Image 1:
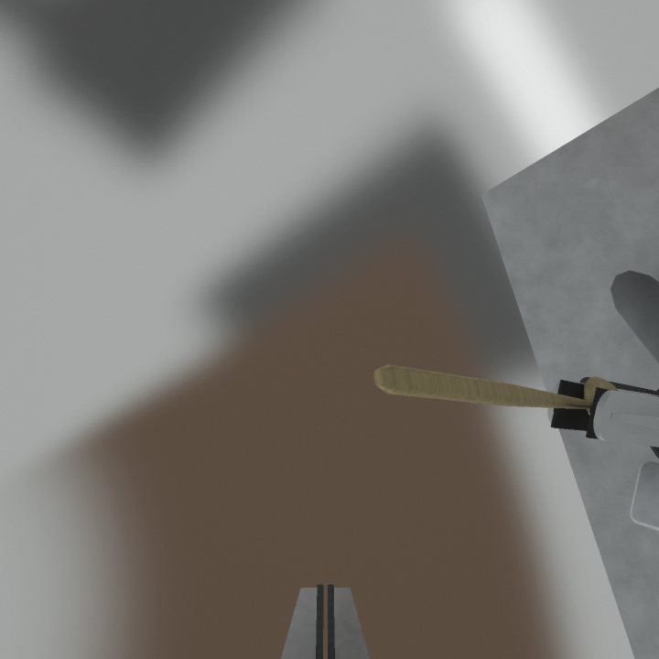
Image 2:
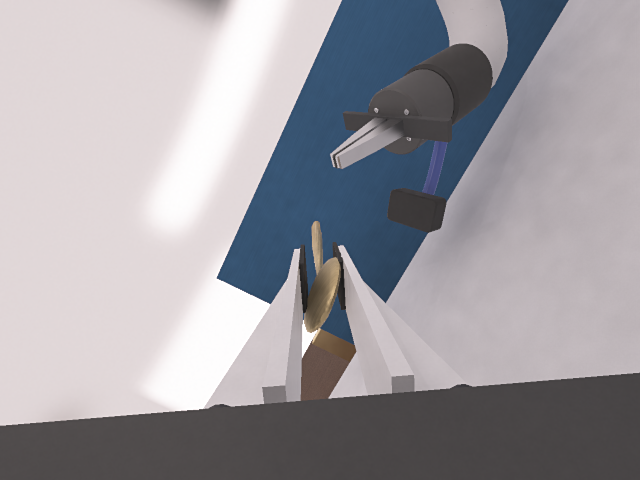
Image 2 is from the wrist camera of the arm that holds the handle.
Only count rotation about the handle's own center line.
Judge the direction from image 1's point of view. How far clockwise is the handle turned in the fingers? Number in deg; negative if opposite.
-31

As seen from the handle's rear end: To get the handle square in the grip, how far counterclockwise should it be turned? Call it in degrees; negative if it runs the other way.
31

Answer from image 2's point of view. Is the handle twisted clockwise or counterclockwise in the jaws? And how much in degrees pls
Clockwise, 31°

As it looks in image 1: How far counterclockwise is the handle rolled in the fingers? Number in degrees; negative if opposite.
31
